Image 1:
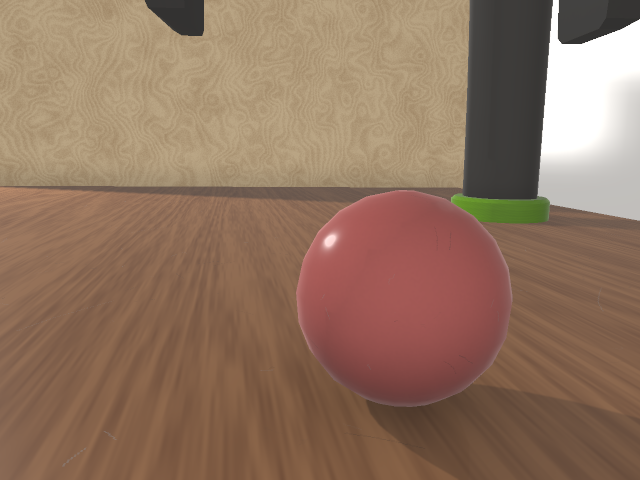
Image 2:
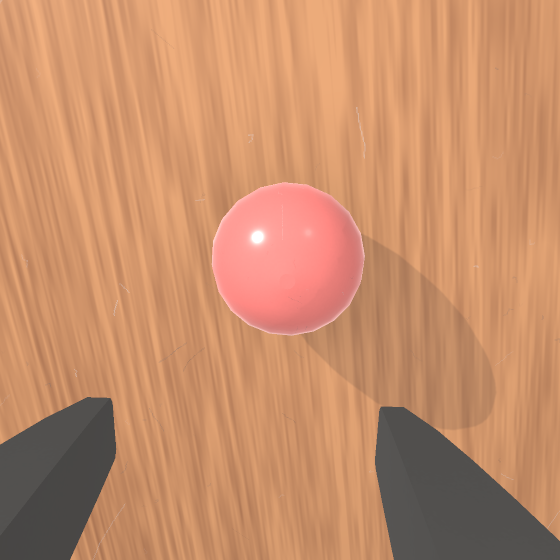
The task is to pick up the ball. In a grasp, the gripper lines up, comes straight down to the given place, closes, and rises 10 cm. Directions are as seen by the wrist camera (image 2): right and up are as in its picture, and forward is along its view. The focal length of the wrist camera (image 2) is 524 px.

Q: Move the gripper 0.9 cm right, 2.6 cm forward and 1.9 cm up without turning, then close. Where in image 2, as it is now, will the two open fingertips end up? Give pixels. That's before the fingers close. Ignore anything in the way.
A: (169, 344) and (391, 351)

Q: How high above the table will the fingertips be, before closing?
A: 5.4 cm

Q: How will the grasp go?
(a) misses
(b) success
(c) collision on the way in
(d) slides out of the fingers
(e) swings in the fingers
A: a

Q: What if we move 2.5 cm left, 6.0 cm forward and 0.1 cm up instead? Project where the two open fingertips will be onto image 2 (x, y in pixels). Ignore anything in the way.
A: (99, 379) and (282, 385)

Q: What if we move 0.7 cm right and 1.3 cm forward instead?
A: (151, 413) and (392, 421)

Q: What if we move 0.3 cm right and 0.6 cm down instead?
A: (125, 447) and (388, 456)

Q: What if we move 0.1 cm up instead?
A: (114, 423) and (377, 432)

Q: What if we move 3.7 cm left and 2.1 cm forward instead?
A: (16, 406) and (243, 413)

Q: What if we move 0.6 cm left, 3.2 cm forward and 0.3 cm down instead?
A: (126, 407) and (340, 414)

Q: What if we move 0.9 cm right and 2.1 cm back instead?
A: (123, 451) and (432, 461)
